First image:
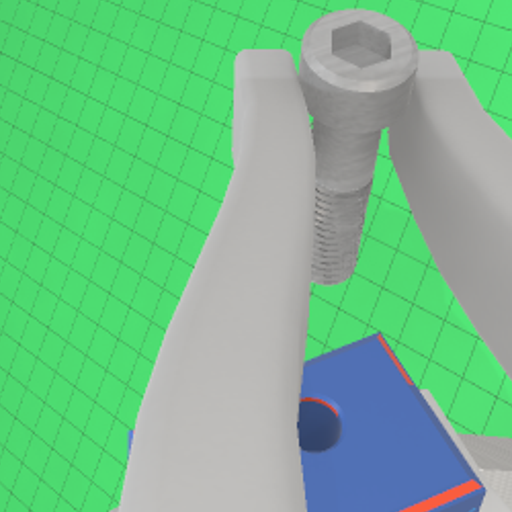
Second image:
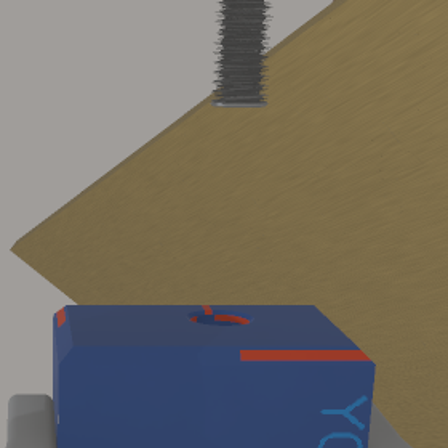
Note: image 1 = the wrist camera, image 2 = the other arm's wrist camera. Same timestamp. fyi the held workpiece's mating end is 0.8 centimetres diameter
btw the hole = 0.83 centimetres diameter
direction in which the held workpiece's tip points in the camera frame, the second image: [0.00, 0.95, 0.31]
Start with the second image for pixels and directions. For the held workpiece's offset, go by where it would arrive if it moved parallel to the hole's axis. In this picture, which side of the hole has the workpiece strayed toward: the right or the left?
It has strayed toward the right.
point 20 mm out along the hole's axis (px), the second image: (227, 172)
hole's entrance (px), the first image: (311, 422)
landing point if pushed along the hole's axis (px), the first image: (304, 381)
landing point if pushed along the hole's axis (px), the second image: (227, 307)
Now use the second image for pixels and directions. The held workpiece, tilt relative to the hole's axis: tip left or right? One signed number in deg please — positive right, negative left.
0
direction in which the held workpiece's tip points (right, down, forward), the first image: [0.01, 0.69, 0.72]
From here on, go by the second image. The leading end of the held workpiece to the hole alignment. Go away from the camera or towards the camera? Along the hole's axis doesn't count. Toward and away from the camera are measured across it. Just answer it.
towards
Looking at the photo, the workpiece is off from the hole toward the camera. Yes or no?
No
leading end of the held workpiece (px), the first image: (324, 261)
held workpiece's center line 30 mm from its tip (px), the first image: (351, 99)
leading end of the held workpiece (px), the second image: (238, 106)
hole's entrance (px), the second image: (219, 317)
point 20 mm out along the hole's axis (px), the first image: (326, 340)
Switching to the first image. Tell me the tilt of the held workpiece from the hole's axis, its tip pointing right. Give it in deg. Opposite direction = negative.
0
